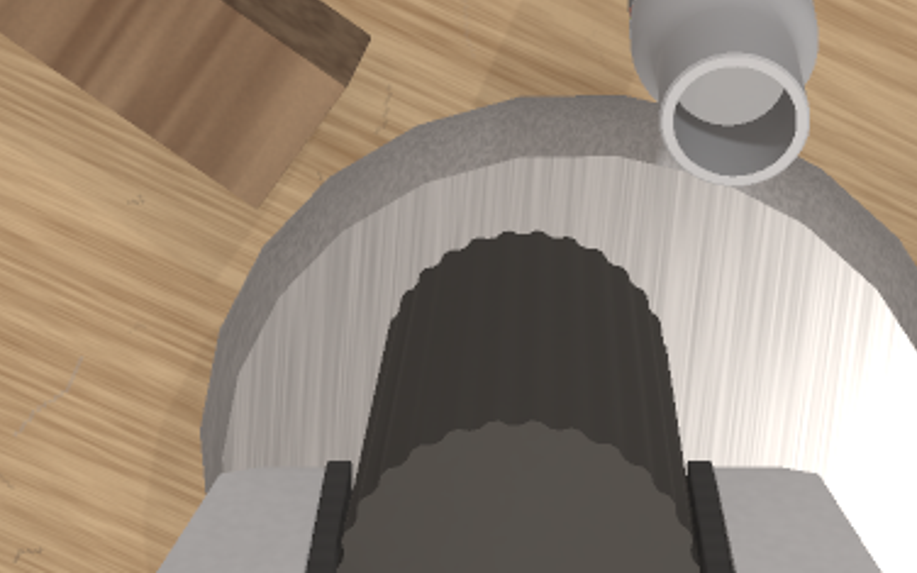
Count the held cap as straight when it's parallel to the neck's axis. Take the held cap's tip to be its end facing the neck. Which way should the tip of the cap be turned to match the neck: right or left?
Right
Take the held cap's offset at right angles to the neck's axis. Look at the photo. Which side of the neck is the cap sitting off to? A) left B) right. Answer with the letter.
A
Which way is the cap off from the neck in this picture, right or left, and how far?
Left, 17 mm
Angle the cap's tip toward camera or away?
toward
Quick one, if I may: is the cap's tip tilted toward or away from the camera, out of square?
Away
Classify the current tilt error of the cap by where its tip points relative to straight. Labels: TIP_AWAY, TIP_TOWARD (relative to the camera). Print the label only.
TIP_AWAY
